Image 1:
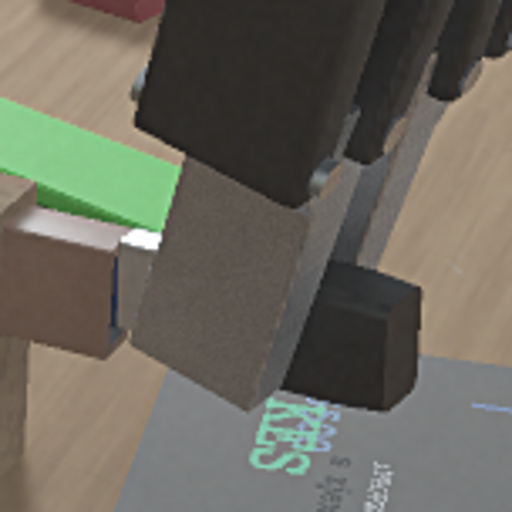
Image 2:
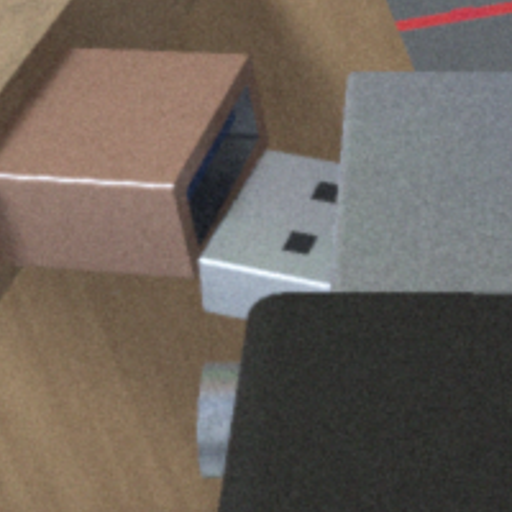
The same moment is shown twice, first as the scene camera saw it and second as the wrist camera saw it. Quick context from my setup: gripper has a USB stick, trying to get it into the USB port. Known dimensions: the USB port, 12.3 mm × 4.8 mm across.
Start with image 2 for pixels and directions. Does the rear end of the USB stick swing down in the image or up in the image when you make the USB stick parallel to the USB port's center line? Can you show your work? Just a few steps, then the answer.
Tip at (234, 227)
10 mm back along its center line: (377, 256)
If it were straight, that would be at (378, 237)
The difference has a component of 19.1 px down in the image
At about 15.5 px/mm, that's 19.1 / 15.5 = 1.2 mm
Its rear end leans asin(1.2 / 10) = 7° that way, so its tip points up in the image
Final answer: up

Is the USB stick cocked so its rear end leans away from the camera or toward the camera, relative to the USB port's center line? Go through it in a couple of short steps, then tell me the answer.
If it were straight, the USB stick would be seen about 69° from end-on
It's seen about 71° from end-on
Its rear end leans 71 - 69 = 2° away from the camera, so its tip points toward the camera
Final answer: away

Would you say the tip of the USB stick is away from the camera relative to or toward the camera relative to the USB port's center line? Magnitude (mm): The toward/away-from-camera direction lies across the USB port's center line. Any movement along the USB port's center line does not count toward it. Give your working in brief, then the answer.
Image 2: tip at (234, 227), USB port at (224, 163)
Image 1: tip at (125, 278), USB port at (119, 295)
Let g be the gap along the axis, d the offset away from image 2's camera, and s the offset downward in image 2
s ≈ 4.2 mm
In image 2 it looks 1.0 mm out along the axis: 0.93 g + 0.37 d - 0.01 s = 1.0
In image 1 it looks -2.2 mm across the axis (down is positive): 0.98 d - 0.18 s = -2.2
Solving: g = 1.7 mm, d = -1.5 mm
Final answer: toward, 1.5 mm

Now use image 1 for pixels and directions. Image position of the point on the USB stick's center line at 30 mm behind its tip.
(350, 336)

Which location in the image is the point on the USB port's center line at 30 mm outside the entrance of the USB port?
(352, 351)

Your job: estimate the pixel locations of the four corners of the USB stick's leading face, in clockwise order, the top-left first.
(117, 240), (135, 227), (134, 314), (116, 328)

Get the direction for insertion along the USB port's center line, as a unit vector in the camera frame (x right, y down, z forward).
[-0.83, -0.22, 0.51]

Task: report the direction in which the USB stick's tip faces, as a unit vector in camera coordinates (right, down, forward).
[-0.76, -0.22, 0.61]

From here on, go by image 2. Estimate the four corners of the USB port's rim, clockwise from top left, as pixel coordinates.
(247, 82), (259, 138), (199, 249), (185, 191)

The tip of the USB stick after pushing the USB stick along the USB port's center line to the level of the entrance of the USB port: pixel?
(211, 225)

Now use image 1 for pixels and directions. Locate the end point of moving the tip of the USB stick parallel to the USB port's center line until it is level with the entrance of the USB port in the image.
(113, 275)
